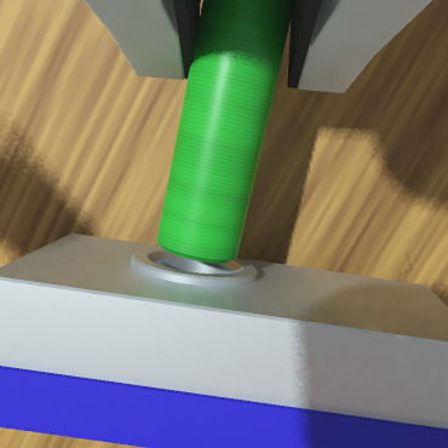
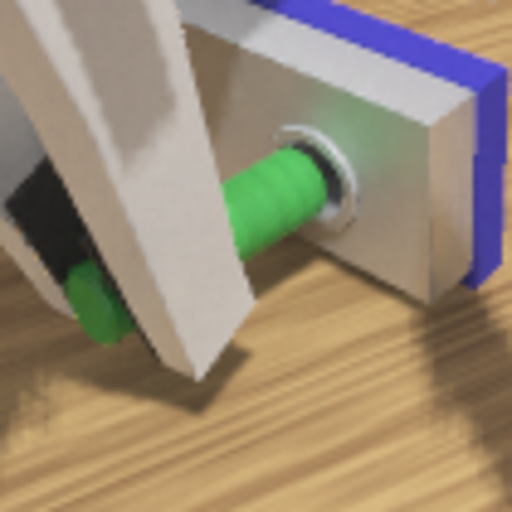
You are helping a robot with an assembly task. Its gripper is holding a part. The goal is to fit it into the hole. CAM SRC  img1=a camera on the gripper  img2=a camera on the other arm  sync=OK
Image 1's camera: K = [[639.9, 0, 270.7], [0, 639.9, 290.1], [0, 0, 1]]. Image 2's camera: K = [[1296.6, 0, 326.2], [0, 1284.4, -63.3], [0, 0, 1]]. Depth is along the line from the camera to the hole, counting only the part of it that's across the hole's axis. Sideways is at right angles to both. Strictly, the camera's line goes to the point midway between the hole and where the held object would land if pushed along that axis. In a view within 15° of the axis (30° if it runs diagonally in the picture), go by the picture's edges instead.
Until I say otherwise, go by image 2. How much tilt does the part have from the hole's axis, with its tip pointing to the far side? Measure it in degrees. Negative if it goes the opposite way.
-3.1
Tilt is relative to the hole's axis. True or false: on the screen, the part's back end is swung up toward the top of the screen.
True
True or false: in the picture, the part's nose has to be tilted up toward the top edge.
True
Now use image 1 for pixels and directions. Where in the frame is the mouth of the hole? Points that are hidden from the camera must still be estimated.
[195, 261]
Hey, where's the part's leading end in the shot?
[196, 252]
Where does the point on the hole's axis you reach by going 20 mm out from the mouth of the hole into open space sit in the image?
[209, 152]
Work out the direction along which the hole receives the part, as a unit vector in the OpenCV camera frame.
[-0.15, 0.96, 0.24]
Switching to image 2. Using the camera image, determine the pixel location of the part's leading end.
[303, 179]
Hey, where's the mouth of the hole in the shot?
[309, 179]
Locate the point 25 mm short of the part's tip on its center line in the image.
[205, 238]
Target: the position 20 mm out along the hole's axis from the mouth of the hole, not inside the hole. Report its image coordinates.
[239, 229]
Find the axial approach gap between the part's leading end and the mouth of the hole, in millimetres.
2
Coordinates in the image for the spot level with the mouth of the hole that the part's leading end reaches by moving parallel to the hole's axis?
[309, 175]
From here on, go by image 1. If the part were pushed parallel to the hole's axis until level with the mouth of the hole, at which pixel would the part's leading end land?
[195, 262]
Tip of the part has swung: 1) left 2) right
1
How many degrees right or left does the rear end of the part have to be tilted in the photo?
4.7° left.
